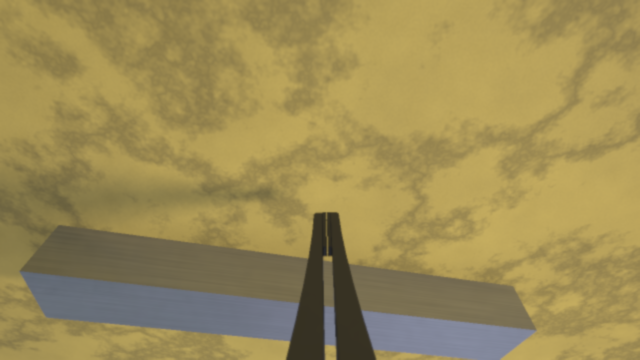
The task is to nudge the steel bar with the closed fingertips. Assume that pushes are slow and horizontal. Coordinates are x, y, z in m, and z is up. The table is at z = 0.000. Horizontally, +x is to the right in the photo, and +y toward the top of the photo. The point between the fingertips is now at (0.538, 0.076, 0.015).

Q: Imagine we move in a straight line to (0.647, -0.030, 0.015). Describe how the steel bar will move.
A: It slides, and turns clockwise by about 10° (seen from above).

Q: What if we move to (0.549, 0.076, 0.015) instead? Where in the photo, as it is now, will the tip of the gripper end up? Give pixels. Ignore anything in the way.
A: (353, 216)

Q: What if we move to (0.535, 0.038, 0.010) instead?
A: (318, 262)

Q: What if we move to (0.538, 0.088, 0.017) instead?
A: (326, 197)
